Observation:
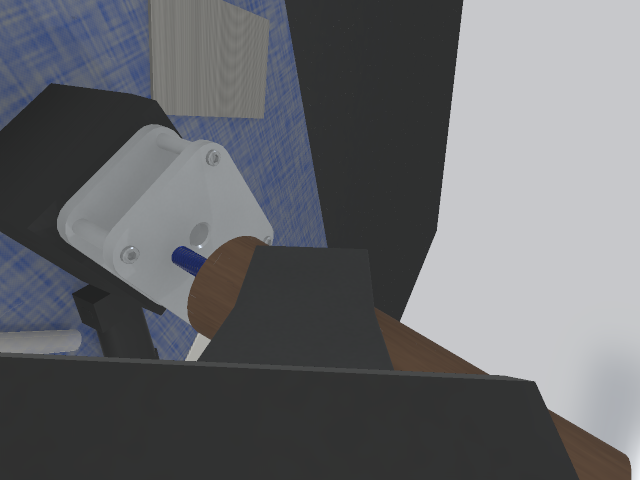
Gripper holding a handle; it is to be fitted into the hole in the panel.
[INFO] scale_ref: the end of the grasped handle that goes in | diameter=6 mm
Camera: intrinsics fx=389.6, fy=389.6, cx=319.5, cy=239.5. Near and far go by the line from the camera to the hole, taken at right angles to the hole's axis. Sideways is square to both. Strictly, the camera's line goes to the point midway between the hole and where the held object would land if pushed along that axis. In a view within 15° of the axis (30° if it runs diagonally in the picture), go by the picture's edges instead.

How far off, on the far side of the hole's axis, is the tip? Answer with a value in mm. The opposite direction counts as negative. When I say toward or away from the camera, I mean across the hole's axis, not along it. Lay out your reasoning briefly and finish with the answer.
Tip at [179, 254], hole at [200, 235]
Gap along the axis ≈ 2.1 mm
Pushed straight in, it lands at [174, 252]
Its miss has a component of 14.4 px towards the camera
Scale that way ≈ 2.35 px/mm
Offset = 14.4 / 2.35 = 6.1 mm
=> -6.1
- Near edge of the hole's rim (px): [193, 231]
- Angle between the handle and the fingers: 56 deg
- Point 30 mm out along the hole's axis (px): [276, 271]
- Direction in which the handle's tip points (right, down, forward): [-0.81, -0.36, 0.47]
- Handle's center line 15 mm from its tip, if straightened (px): [216, 274]
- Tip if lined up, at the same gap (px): [205, 237]
